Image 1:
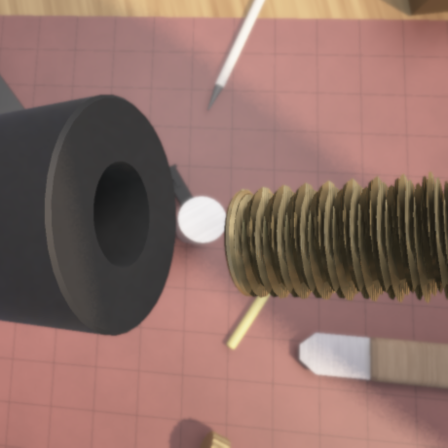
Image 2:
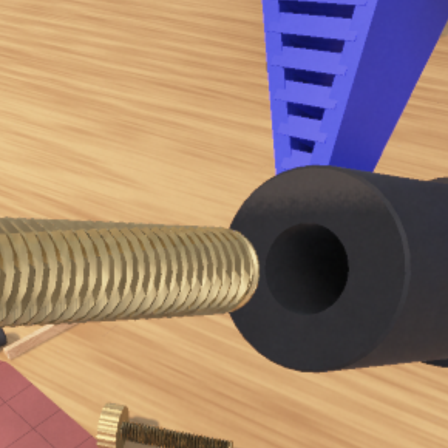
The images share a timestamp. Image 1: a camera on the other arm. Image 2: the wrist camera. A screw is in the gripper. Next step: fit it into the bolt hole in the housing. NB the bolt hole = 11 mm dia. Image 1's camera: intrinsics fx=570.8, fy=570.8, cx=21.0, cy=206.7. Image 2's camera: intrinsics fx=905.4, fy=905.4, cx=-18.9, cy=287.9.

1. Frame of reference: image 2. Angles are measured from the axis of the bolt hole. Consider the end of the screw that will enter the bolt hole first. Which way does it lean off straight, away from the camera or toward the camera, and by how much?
Away from the camera, 2°
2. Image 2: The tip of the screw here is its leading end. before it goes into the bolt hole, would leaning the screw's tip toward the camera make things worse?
no
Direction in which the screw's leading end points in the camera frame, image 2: [0.75, -0.02, 0.66]
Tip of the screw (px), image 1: (243, 243)
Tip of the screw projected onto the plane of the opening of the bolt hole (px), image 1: (130, 241)
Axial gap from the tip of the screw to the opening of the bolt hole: 11.7 mm
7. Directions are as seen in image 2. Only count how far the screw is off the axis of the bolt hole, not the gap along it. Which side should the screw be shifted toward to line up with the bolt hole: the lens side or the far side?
the lens side
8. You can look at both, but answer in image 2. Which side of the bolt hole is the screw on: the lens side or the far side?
the far side
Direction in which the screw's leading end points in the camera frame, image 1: [-0.75, 0.07, 0.65]
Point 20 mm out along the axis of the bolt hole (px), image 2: (200, 266)
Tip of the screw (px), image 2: (223, 270)
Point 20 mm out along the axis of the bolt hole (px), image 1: (341, 208)
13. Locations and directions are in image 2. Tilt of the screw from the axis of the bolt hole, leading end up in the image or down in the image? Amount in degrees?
Up, 1°
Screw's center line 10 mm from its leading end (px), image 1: (370, 239)
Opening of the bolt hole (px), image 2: (305, 268)
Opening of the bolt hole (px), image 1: (123, 214)
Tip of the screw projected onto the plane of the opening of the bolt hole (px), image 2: (281, 271)
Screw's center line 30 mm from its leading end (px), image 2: (34, 272)
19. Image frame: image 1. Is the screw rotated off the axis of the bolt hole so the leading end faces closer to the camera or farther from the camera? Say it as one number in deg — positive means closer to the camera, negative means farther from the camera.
0
